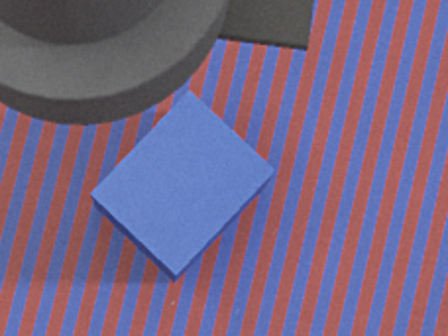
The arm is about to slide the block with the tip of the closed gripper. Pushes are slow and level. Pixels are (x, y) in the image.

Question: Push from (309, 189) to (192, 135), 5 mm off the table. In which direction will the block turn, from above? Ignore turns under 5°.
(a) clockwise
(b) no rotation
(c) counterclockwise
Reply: c
